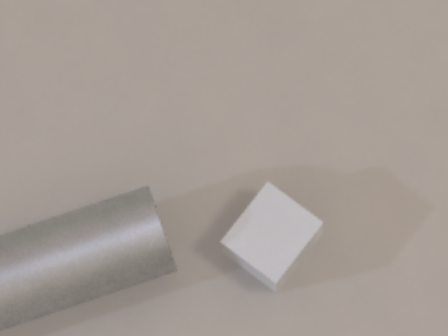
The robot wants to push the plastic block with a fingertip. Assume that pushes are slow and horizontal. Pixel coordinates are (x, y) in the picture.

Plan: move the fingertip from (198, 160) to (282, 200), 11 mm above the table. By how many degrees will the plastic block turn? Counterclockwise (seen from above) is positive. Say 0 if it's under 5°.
-37
